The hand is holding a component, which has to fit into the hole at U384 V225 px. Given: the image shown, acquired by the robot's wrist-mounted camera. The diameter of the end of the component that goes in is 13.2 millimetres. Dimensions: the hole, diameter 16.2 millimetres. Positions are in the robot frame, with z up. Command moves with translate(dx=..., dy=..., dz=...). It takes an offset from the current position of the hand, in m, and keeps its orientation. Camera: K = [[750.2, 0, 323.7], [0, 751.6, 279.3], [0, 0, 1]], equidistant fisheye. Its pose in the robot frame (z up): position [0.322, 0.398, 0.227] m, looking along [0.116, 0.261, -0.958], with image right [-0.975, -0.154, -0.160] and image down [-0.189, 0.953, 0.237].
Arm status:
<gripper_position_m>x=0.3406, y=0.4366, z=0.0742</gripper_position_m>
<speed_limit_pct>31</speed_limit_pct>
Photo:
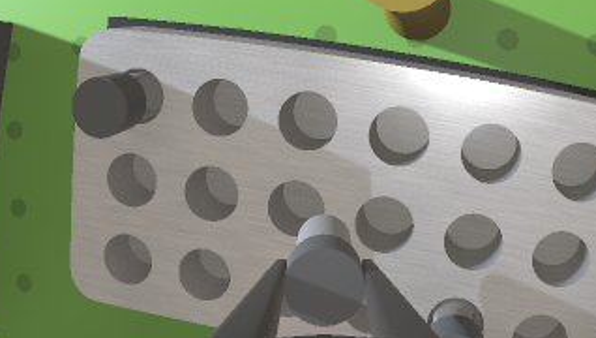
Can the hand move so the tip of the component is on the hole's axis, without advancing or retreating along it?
translate(dx=-0.0132, dy=-0.0007, dz=0.0001)
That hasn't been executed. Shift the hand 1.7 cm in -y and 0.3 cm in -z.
translate(dx=0.0000, dy=-0.0170, dz=-0.0030)
